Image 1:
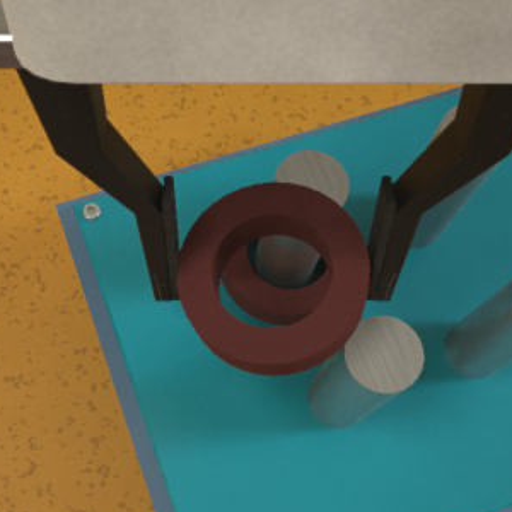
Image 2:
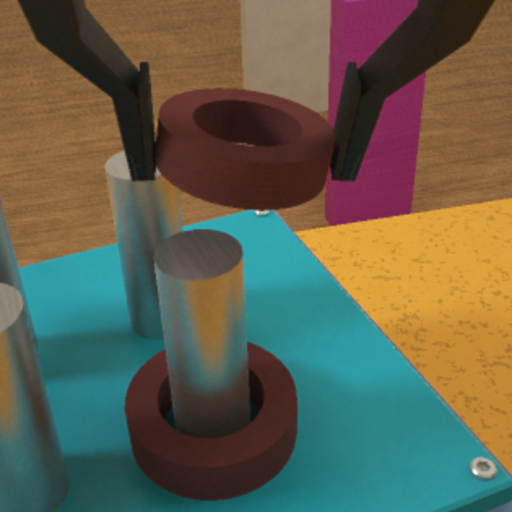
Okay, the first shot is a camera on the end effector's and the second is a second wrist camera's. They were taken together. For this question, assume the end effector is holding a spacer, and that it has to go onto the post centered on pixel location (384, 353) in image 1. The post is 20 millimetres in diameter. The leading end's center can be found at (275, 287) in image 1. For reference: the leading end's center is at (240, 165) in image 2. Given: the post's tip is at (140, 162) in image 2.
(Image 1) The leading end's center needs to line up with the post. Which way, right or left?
right
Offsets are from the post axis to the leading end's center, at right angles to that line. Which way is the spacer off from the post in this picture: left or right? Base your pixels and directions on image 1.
left
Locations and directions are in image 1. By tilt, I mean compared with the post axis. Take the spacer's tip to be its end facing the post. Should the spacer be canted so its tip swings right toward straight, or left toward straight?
Left
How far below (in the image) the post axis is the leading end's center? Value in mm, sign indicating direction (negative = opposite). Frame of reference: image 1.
-14.9
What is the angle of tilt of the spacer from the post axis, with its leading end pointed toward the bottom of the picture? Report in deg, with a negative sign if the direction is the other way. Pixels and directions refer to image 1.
-1
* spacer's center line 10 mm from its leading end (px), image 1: (272, 273)
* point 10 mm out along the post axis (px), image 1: (395, 343)
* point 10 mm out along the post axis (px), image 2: (136, 130)
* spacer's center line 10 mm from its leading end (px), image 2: (246, 130)
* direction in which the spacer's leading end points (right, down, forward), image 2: [-0.12, 0.85, 0.51]
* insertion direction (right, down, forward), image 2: [0.06, 0.85, 0.52]
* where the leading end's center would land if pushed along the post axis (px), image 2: (240, 182)
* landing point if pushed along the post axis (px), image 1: (272, 294)
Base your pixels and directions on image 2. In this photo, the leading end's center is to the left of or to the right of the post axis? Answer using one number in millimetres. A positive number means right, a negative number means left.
+26.6
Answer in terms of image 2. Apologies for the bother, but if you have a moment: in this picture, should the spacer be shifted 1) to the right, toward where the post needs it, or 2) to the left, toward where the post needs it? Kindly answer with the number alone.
2
